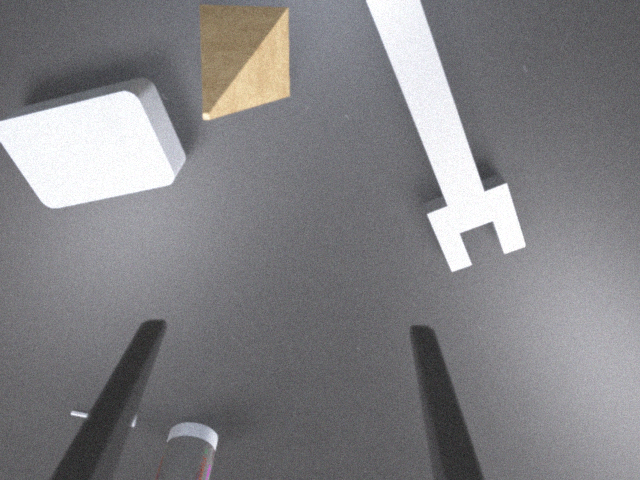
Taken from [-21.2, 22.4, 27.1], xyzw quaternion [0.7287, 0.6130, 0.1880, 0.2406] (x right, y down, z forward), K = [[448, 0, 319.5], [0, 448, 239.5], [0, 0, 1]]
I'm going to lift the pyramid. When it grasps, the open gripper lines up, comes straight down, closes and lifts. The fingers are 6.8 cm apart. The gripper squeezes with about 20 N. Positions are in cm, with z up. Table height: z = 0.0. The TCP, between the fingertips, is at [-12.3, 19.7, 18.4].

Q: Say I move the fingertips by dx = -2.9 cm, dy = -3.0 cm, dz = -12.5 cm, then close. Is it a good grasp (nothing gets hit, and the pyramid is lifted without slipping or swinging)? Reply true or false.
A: true

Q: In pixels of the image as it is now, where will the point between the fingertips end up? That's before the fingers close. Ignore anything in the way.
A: [234, 99]

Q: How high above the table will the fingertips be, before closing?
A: 5.9 cm
